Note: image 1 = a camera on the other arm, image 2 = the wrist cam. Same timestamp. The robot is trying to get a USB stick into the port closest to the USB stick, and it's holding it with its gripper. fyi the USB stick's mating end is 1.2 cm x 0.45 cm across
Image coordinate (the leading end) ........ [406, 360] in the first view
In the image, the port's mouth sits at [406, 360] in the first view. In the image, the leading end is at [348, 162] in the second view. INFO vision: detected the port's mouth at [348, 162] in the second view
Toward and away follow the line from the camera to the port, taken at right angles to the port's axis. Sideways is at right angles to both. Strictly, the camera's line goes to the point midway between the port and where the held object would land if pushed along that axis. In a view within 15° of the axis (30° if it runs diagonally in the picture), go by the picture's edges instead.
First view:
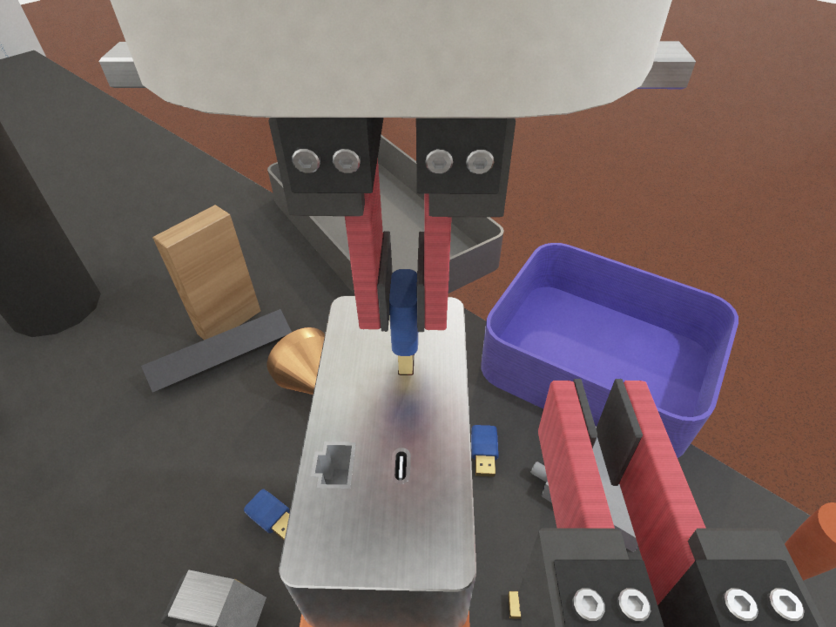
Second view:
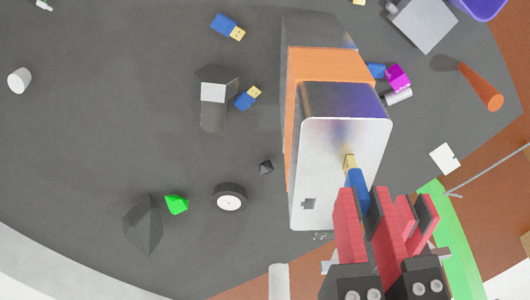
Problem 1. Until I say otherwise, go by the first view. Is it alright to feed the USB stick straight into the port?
Yes. It's lined up and straight, so guide it straight in.
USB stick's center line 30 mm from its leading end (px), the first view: [404, 295]
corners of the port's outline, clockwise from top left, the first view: [399, 345], [414, 345], [413, 375], [397, 375]
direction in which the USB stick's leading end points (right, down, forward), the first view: [0.00, 0.69, 0.72]
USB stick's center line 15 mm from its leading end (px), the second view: [353, 182]
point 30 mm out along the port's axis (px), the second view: [359, 203]
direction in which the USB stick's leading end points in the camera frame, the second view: [-0.01, -0.68, 0.74]
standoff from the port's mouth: 0.2 mm
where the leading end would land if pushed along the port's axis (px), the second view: [348, 162]
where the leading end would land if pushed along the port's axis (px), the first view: [406, 360]
